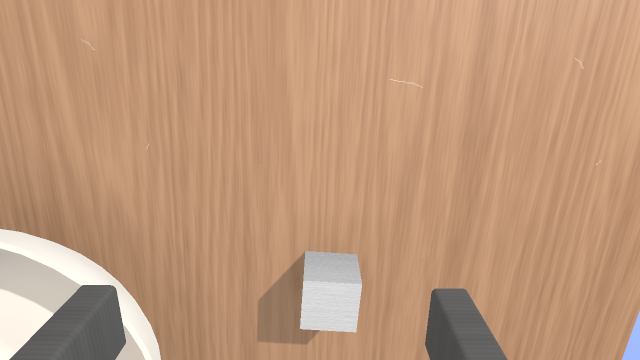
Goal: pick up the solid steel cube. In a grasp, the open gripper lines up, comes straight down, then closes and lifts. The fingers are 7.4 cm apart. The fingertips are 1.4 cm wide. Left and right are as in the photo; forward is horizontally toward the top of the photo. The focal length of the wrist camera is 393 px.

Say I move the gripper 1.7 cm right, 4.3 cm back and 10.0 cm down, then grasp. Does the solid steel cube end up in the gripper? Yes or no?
Yes
